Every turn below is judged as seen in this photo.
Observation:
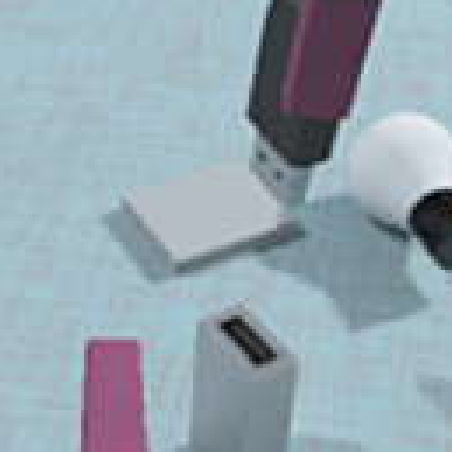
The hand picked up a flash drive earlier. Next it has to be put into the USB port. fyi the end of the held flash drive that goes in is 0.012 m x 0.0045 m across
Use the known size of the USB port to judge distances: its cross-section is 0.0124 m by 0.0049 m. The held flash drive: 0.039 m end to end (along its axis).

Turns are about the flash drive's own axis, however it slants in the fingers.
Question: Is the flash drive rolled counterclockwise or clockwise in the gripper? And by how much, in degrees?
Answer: counterclockwise, 31.0°
